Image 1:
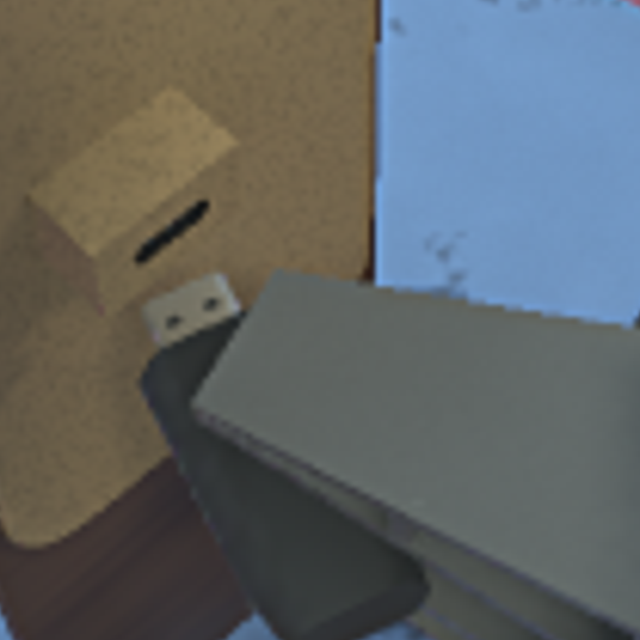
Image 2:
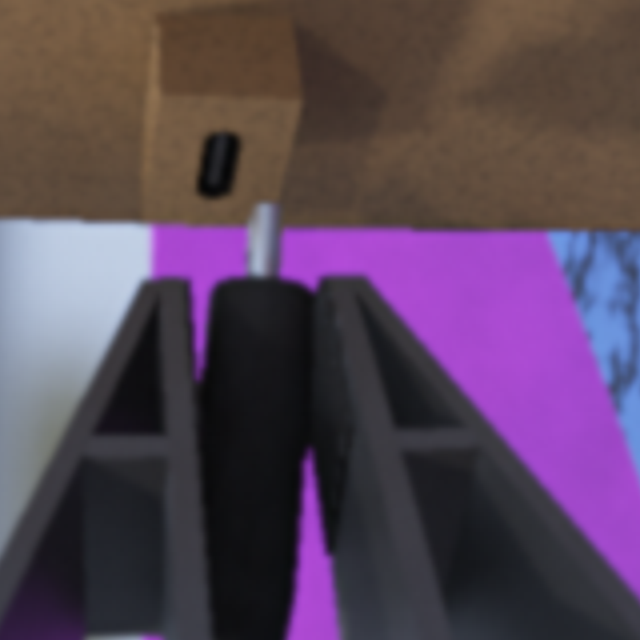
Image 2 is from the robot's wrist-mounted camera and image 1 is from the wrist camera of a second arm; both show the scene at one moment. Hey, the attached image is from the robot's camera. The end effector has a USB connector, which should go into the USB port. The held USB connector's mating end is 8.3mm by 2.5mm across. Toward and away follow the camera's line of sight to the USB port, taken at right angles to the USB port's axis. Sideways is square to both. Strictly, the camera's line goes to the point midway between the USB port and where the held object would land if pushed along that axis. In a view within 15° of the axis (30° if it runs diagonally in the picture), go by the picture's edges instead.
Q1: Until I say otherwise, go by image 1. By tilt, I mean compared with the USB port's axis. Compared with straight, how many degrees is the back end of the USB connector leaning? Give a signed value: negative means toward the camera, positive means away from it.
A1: -11.1°
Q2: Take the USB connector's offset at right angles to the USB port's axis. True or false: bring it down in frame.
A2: False
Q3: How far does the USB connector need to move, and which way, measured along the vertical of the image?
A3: 3.5 mm toward the top
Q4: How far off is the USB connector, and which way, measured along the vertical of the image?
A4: 3.5 mm toward the bottom
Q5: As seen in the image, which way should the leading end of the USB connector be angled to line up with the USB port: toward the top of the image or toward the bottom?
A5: bottom
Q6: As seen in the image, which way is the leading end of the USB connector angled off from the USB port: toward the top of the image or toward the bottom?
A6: top
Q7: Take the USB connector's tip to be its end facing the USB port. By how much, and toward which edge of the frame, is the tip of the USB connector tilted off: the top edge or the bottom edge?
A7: 15.6° toward the top edge
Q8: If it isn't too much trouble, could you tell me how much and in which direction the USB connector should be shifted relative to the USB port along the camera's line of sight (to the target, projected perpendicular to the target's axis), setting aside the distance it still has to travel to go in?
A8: 3.1 mm toward the camera
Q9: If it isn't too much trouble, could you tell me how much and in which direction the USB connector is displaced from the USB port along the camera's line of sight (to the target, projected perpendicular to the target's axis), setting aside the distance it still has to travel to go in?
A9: 3.1 mm away from the camera
